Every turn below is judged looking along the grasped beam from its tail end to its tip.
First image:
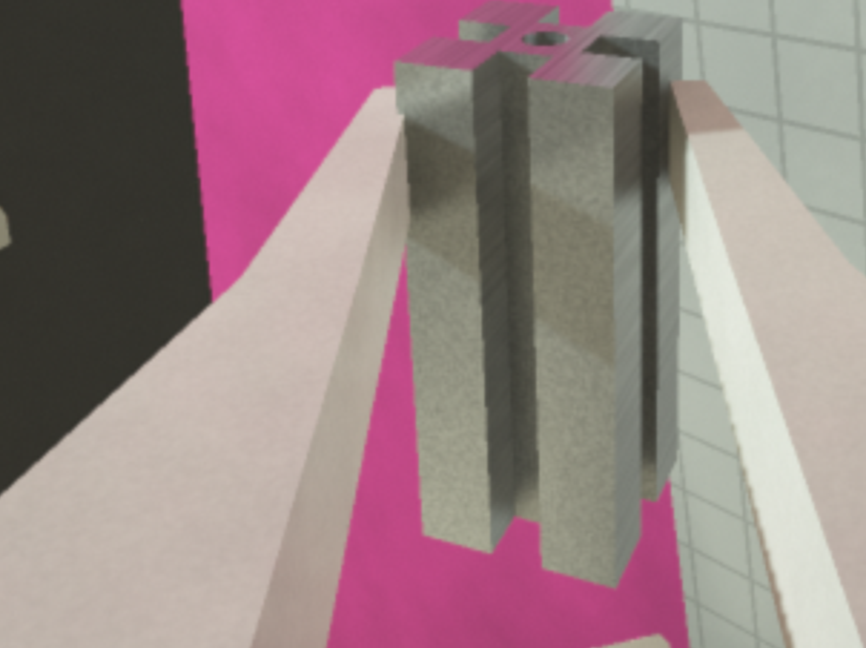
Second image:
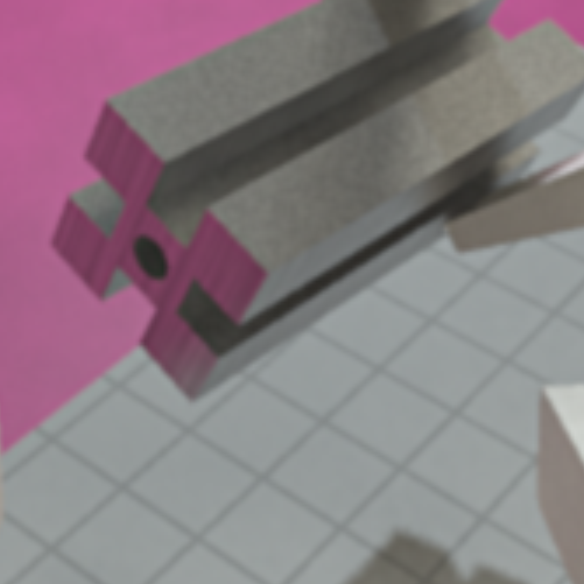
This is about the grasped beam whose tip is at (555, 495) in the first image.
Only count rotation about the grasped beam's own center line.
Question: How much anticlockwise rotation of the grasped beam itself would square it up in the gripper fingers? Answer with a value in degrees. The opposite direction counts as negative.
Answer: +23

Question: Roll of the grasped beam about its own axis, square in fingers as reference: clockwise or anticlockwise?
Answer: Clockwise
